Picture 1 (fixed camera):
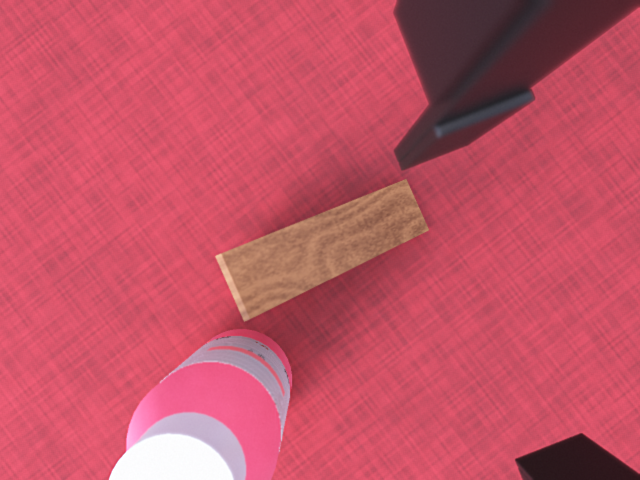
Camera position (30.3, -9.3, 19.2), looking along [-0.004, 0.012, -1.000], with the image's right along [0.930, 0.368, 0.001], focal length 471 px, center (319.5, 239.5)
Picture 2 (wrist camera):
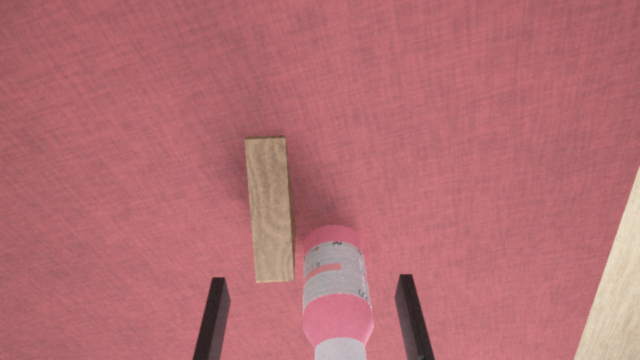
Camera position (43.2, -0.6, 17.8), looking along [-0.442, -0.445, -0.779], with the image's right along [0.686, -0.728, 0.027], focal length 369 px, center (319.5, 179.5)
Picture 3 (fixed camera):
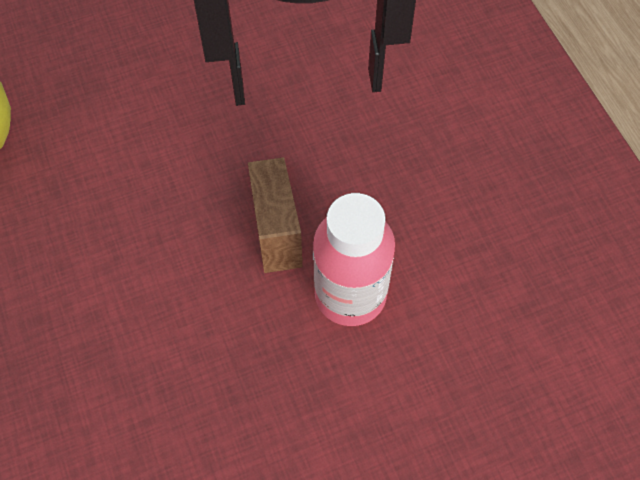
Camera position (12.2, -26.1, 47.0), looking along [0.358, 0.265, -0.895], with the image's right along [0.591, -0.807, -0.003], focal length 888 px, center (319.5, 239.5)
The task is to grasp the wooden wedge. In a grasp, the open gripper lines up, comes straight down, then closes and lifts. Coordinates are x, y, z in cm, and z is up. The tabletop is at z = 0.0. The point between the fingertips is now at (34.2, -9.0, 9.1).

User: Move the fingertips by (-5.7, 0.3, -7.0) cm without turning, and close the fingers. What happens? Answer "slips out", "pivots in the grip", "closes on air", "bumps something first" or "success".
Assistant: success

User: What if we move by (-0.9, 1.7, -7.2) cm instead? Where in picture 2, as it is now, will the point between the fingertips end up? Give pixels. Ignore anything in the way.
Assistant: (276, 167)

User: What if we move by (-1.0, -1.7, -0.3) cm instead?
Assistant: (326, 307)

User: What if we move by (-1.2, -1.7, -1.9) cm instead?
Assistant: (320, 278)

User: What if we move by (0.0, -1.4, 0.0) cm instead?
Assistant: (338, 300)

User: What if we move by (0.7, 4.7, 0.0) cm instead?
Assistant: (222, 220)

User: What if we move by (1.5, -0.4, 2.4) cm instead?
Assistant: (353, 333)

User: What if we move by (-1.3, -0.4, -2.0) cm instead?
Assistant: (299, 266)

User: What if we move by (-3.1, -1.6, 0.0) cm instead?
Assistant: (291, 332)
